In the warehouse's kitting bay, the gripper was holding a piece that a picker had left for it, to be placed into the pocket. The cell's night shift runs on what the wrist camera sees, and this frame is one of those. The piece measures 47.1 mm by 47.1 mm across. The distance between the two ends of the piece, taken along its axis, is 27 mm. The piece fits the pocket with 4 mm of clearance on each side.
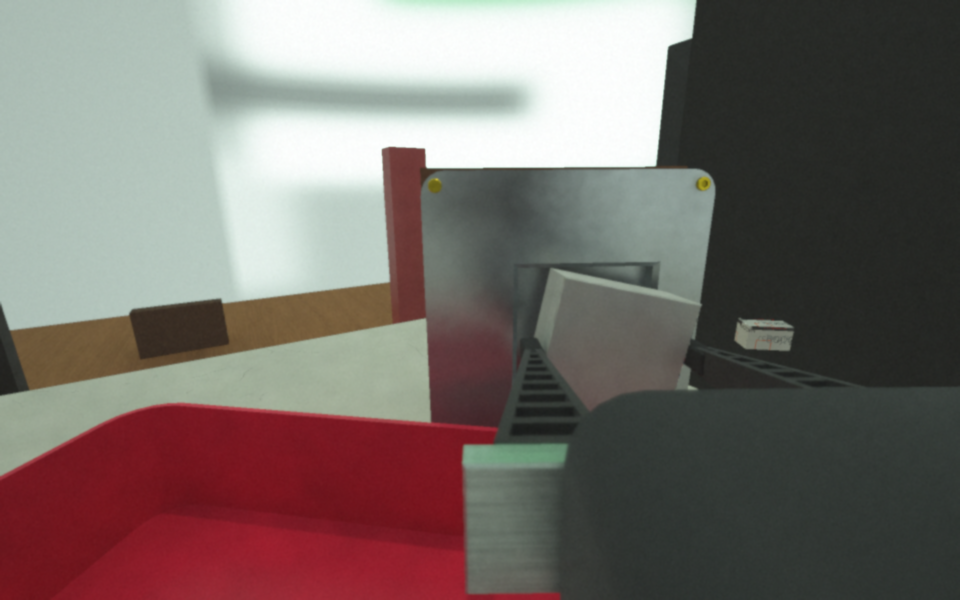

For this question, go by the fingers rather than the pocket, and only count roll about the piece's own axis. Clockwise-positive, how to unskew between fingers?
-12°
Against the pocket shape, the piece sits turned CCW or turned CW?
CW
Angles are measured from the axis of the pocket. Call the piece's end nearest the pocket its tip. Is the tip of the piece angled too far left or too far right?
Too far right
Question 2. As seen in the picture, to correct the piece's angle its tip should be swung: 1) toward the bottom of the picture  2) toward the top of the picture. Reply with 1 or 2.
2
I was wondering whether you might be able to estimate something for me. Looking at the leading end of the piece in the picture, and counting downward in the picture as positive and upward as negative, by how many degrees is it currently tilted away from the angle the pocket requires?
+5°
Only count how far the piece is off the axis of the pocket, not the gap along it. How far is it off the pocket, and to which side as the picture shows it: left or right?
2.6 mm to the right
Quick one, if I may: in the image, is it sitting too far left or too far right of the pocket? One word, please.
right
